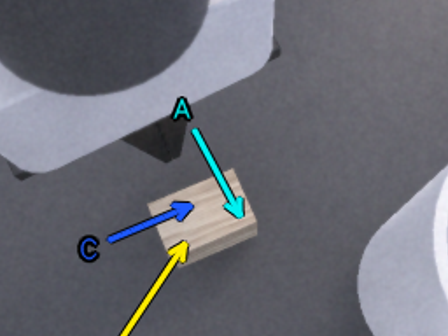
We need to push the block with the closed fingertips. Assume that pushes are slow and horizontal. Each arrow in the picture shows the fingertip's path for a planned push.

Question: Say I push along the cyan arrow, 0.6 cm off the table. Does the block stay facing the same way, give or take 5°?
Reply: No
